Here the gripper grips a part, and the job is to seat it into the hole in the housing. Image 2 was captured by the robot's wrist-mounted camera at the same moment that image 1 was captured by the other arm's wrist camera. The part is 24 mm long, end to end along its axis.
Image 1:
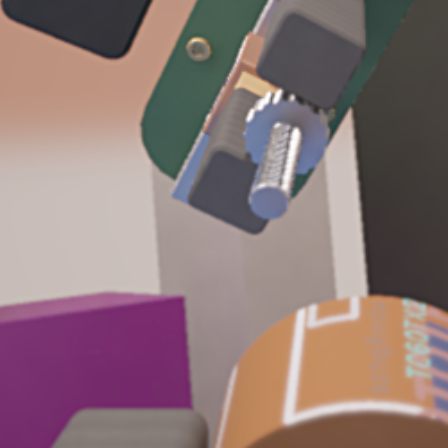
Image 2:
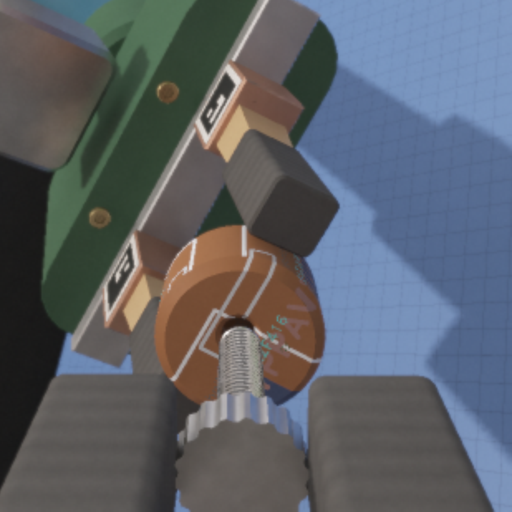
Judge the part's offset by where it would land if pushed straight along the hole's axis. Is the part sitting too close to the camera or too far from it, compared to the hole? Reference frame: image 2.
Too close
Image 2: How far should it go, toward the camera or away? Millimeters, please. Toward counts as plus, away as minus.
-12.9 mm
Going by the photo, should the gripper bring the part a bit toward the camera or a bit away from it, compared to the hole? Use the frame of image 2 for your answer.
A bit away from the camera, 12.9 mm.
